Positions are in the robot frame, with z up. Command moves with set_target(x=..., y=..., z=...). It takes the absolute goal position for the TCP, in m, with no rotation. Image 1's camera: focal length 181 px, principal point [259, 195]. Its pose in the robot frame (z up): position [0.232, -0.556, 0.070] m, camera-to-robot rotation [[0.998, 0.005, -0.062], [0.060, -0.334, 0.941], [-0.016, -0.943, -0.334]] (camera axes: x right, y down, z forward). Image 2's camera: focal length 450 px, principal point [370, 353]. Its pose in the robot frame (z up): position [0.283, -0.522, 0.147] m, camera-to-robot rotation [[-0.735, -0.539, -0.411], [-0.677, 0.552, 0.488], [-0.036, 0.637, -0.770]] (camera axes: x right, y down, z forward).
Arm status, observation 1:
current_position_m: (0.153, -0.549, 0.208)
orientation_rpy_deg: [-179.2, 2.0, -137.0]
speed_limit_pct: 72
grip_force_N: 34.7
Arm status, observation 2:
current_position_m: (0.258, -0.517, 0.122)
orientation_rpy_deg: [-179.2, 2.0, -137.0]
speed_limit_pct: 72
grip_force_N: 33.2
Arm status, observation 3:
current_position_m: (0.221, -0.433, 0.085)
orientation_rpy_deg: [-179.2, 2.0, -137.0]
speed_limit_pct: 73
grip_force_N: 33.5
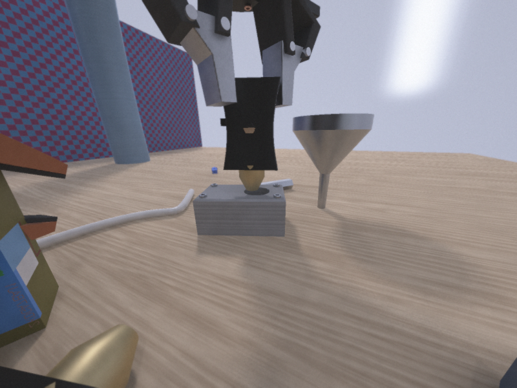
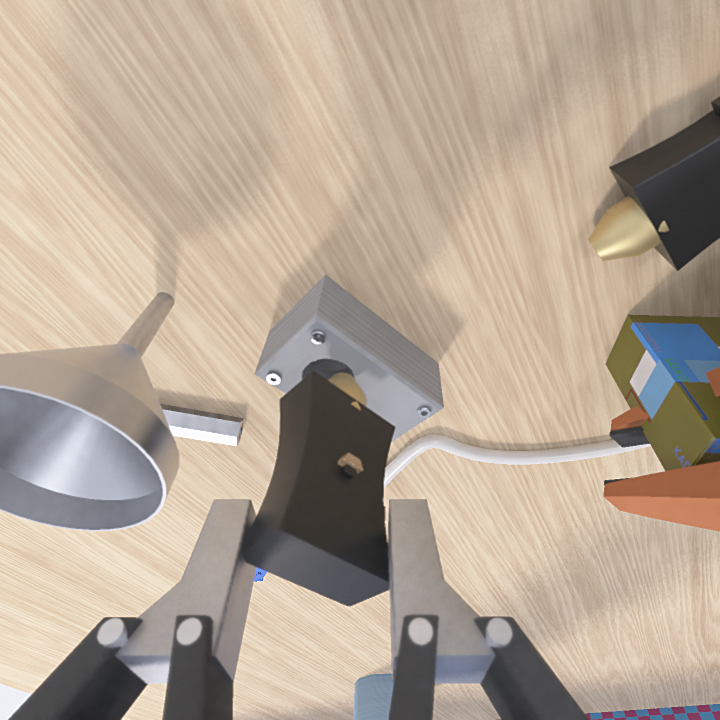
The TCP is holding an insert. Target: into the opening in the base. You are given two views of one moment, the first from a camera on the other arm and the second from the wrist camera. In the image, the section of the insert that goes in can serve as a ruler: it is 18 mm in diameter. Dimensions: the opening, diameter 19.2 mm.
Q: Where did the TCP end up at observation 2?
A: (0.258, -0.517, 0.122)

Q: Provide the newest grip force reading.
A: 33.5 N
